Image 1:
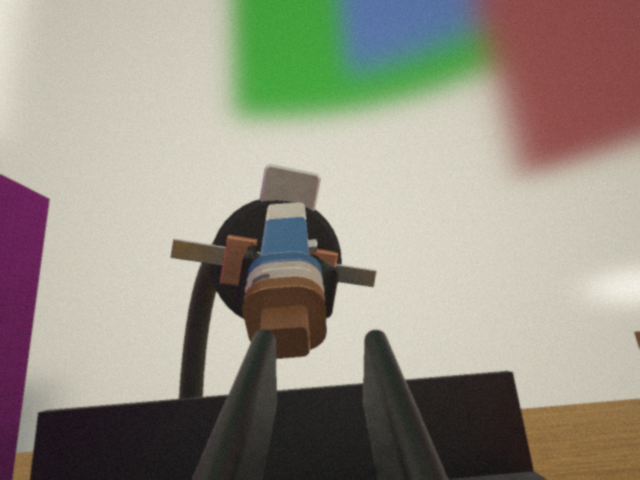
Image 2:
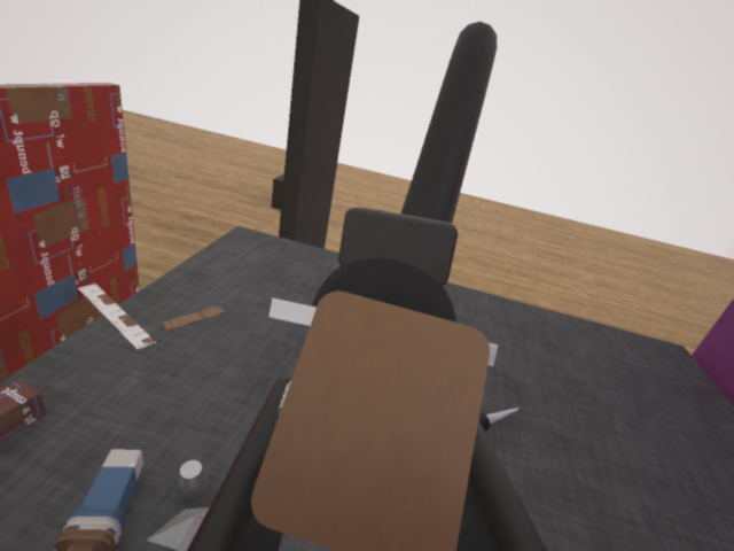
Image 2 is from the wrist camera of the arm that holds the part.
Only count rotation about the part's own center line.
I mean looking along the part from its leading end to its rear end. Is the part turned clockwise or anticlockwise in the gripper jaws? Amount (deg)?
16° anticlockwise
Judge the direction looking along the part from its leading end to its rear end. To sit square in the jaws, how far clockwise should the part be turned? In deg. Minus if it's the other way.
16
